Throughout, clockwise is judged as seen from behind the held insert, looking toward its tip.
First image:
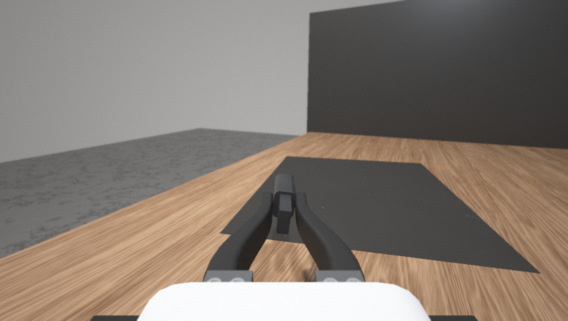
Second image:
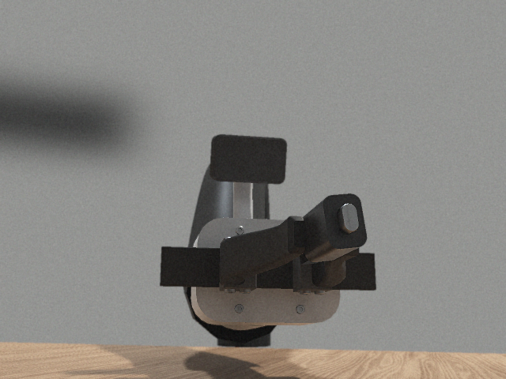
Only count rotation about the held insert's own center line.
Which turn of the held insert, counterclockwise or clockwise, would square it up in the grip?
Counterclockwise

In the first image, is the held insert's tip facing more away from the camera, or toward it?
Away

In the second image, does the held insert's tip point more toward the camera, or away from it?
Toward
